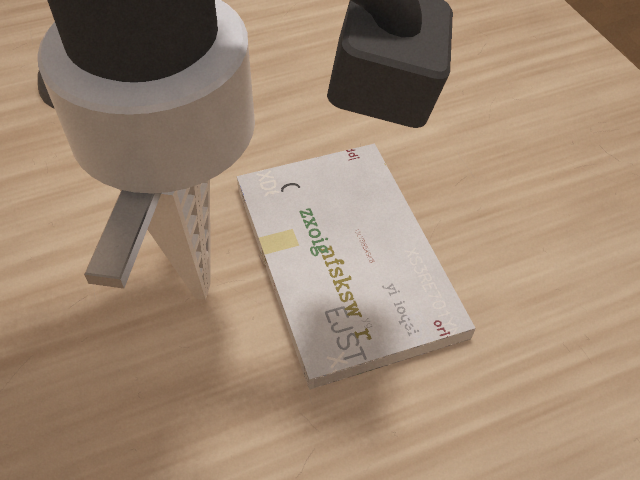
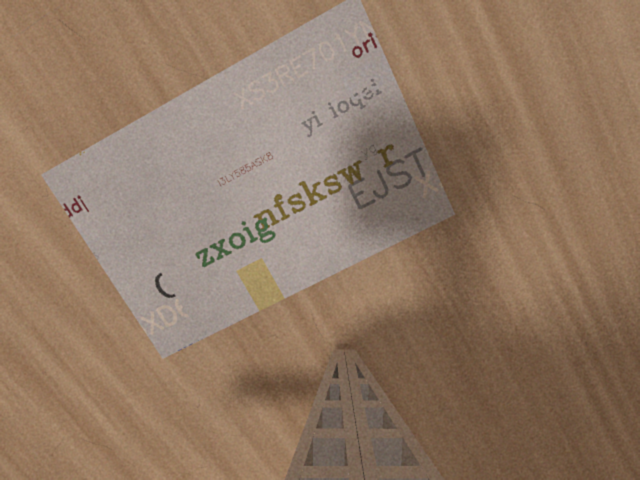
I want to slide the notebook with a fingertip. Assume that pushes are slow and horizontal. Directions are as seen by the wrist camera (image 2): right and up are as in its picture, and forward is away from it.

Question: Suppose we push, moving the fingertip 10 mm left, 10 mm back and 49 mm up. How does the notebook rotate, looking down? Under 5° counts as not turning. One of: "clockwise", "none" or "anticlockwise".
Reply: anticlockwise

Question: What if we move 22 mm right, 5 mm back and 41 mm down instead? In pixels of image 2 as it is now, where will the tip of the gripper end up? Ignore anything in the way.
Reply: (401, 463)
